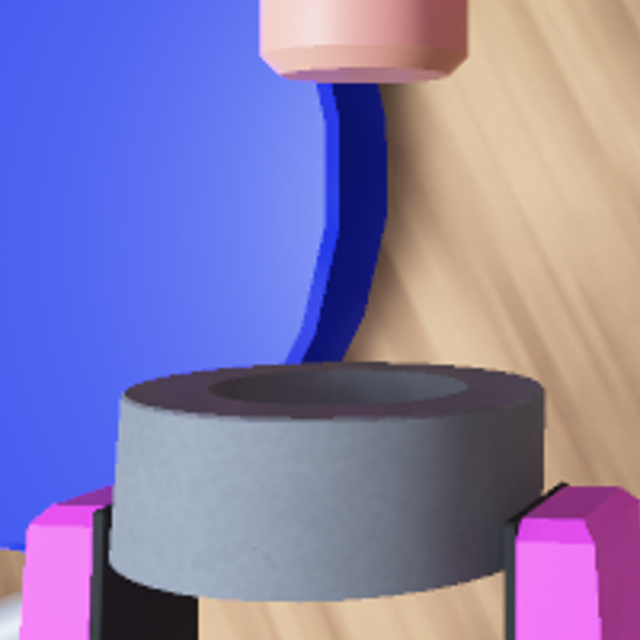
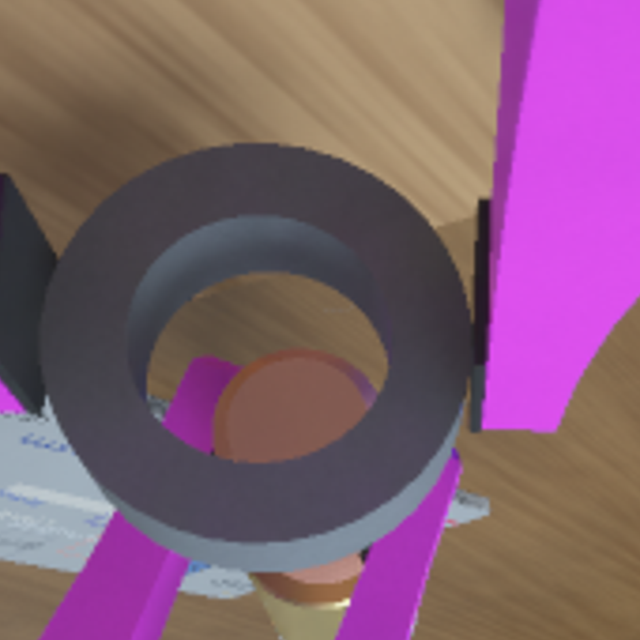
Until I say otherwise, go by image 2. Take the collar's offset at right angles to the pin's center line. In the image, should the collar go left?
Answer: No
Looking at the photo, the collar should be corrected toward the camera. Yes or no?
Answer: No
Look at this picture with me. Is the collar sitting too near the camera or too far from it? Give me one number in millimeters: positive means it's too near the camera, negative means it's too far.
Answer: +5 mm
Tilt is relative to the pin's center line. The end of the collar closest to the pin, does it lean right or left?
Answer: It leans left.
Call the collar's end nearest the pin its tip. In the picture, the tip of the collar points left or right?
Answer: left
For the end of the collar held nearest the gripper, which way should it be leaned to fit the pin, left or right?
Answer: left
